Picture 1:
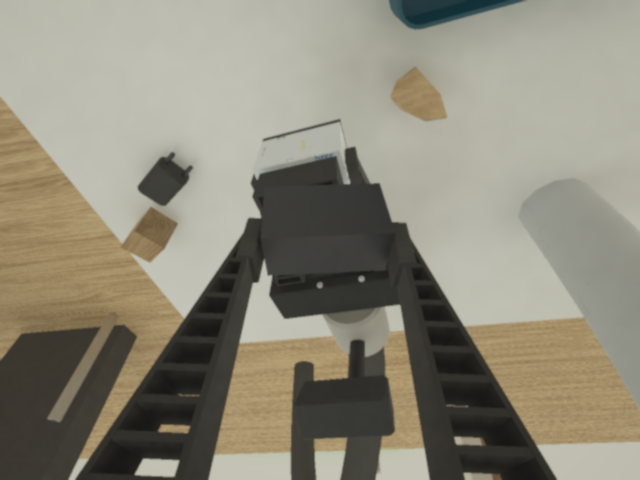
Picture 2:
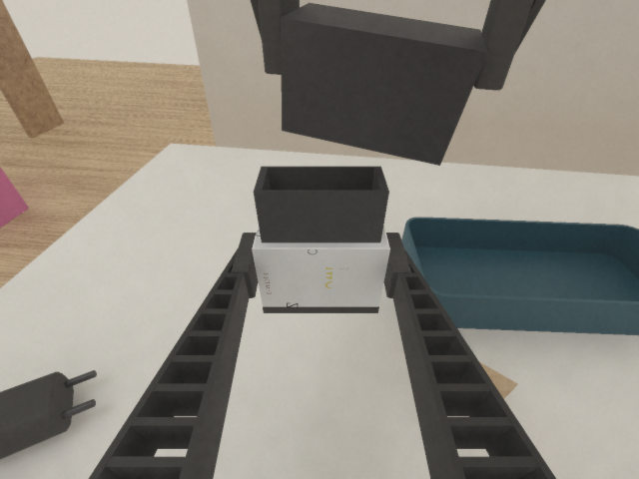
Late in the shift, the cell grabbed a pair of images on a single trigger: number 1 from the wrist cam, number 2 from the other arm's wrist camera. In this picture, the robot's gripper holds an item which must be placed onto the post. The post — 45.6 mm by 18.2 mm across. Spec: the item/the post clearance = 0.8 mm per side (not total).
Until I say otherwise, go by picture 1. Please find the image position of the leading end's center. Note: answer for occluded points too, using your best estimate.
(322, 204)

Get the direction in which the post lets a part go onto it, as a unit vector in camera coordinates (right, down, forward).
[0.03, -0.69, 0.72]

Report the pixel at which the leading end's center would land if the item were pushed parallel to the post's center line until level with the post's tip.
(322, 187)

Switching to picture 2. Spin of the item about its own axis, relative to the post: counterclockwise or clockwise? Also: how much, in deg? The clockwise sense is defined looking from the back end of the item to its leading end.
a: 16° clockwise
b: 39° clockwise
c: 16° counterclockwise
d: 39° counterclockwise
a

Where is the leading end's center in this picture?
(364, 131)

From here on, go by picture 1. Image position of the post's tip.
(298, 201)

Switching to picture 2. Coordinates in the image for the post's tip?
(321, 178)

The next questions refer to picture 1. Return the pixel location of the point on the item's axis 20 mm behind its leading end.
(325, 235)

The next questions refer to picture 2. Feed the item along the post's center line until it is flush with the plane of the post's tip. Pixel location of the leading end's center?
(361, 170)

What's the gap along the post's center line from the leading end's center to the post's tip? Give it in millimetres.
14.6 mm

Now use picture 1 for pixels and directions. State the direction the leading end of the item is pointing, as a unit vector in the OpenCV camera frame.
[-0.07, -0.75, 0.66]

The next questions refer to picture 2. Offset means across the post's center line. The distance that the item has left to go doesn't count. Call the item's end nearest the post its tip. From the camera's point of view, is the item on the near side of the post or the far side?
The far side.

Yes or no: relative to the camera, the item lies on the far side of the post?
Yes

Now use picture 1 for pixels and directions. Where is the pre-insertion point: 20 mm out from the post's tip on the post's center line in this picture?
(295, 227)

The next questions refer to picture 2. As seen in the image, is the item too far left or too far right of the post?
Too far right

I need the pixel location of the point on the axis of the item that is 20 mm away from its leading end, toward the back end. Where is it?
(377, 67)

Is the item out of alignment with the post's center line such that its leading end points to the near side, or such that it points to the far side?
Far side

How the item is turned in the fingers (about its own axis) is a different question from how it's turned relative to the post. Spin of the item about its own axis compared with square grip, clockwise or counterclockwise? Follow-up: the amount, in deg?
0°

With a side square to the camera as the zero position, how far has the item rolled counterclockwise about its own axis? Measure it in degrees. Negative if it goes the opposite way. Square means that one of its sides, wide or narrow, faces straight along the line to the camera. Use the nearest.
-5

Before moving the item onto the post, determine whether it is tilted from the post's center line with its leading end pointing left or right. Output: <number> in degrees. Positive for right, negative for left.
-5

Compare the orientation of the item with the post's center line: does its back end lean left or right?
Right
